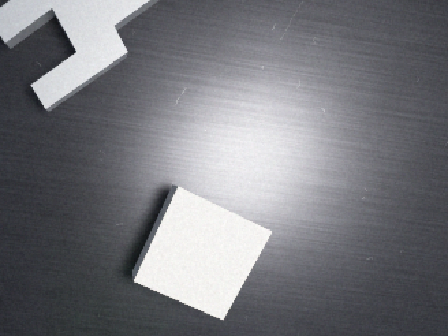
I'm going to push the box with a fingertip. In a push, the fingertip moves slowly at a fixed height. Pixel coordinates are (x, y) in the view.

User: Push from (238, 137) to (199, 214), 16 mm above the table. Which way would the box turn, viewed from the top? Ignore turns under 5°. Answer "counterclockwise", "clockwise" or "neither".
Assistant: counterclockwise
